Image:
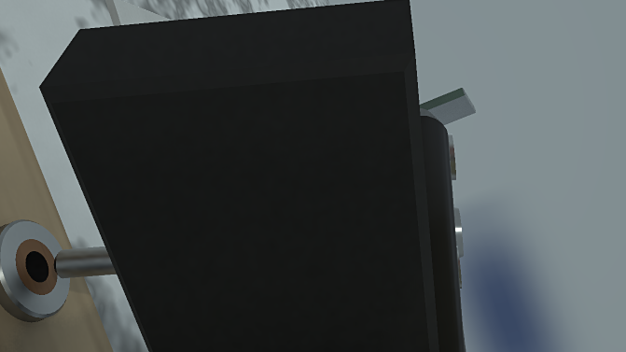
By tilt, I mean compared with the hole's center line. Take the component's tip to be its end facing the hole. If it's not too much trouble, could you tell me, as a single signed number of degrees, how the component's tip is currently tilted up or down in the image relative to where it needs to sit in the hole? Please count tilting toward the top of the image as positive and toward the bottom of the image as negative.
+17°
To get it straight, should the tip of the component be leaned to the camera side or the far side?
Lean it 8° to the far side.
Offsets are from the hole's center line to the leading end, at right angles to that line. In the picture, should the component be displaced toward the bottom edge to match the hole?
No
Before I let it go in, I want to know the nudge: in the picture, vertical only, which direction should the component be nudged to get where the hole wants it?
Up
